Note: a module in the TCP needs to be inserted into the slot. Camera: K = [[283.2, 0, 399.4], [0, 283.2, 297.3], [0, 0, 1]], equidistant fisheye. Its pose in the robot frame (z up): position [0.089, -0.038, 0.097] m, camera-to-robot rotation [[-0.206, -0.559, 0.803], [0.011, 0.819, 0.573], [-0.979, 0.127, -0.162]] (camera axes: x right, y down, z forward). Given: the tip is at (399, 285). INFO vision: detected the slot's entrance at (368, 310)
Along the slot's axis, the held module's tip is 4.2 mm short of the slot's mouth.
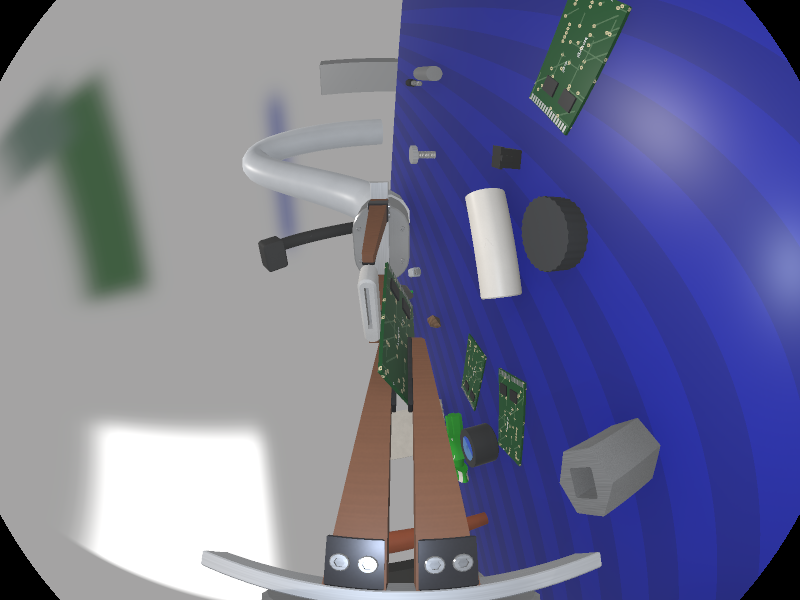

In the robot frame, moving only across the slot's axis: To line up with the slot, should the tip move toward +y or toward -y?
+y

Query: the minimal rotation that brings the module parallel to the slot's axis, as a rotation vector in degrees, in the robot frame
[0, 0, -1]

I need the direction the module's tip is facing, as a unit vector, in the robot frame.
[0.97, -0.09, -0.21]

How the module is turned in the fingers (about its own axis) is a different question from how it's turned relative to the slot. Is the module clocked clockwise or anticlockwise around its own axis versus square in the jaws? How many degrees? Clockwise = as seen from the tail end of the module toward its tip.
24 degrees anticlockwise

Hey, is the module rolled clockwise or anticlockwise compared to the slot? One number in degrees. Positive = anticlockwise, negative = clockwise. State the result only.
24

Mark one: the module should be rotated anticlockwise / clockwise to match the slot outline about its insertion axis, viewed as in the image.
clockwise

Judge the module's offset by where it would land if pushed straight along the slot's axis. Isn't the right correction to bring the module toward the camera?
No
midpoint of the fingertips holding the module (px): (402, 341)
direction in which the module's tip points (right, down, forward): [0.00, -0.65, 0.76]
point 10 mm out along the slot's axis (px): (367, 321)
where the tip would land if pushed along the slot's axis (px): (399, 281)
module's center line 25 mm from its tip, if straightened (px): (399, 318)
